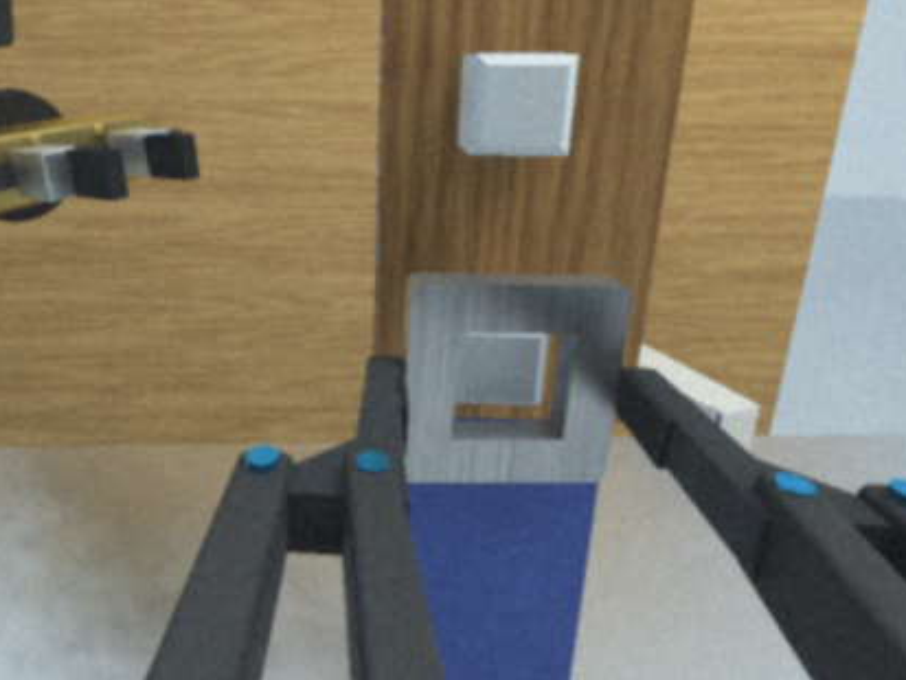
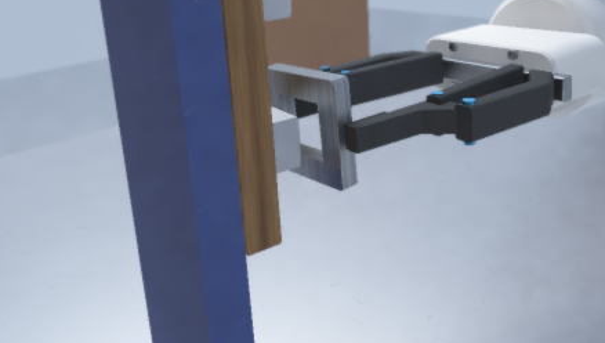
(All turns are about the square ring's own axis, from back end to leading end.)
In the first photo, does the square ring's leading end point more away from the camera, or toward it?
away
